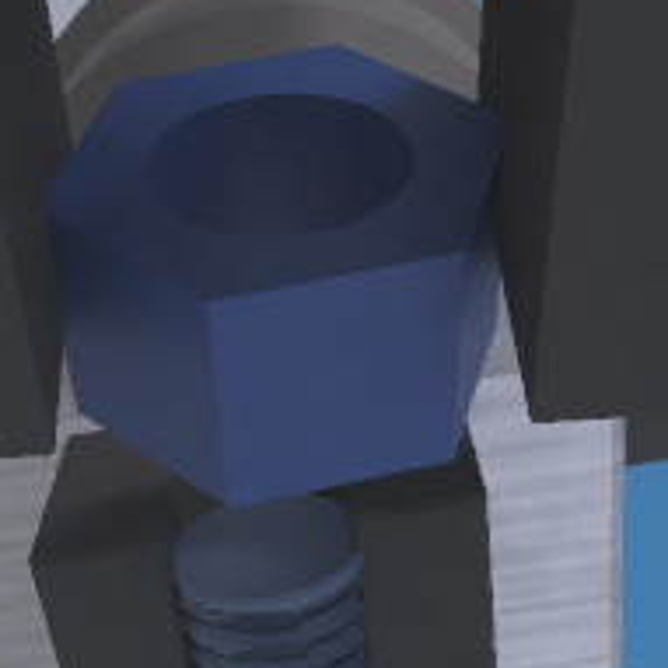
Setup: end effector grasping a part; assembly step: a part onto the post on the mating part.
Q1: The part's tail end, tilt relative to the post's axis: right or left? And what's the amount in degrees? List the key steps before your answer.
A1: Leading end at [290, 373]
10 mm back along its center line: [278, 166]
If it were straight, that would be at [264, 153]
The difference has a component of 11.9 px right
At about 22.07 px/mm, that's 11.9 / 22.07 = 0.5 mm
Its tail end leans asin(0.5 / 10) = 3° that way, so its leading end points left
So: 3° right
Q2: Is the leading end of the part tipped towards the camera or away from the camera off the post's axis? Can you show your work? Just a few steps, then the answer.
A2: If it were straight, the part would be seen about 66° from end-on
It's seen about 57° from end-on
Its tail end leans 66 - 57 = 9° towards the camera, so its leading end points away from the camera
So: away
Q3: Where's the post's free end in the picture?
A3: [267, 543]
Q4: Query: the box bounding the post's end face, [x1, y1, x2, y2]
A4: [167, 489, 368, 601]
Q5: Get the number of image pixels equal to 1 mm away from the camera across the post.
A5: 9.5
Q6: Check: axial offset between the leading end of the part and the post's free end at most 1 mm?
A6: no
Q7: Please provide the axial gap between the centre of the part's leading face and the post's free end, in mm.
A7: 9.2
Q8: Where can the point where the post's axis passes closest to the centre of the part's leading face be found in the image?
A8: [243, 379]
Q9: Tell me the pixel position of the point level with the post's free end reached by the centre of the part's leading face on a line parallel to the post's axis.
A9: [309, 537]
